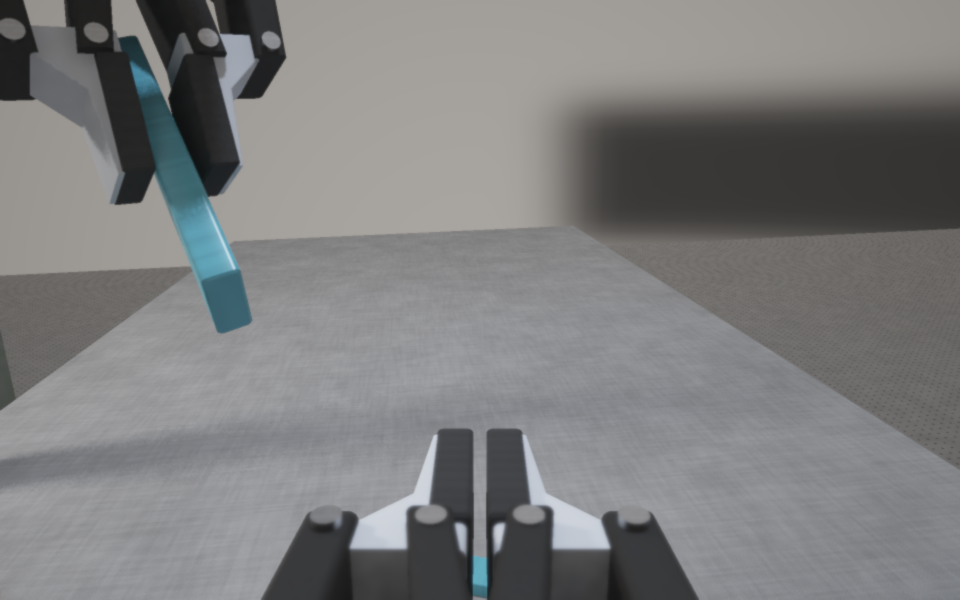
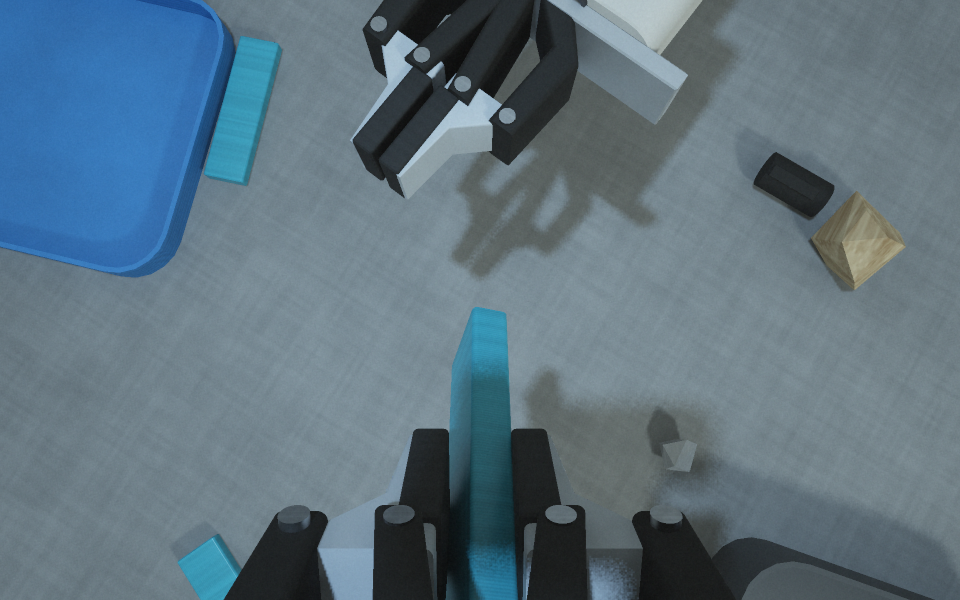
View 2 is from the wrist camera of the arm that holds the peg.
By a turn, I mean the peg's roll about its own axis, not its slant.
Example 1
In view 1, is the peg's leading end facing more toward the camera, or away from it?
toward
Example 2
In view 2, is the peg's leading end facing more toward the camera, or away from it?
away
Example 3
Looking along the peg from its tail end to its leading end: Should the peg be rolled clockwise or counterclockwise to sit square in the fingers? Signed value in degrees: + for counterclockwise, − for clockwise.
15
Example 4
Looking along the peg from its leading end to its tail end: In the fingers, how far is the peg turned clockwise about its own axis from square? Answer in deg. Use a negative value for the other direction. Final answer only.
-15
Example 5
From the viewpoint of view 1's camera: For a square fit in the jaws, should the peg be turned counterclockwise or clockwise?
clockwise
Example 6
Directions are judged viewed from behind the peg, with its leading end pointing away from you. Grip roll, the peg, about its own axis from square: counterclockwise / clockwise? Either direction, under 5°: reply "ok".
clockwise
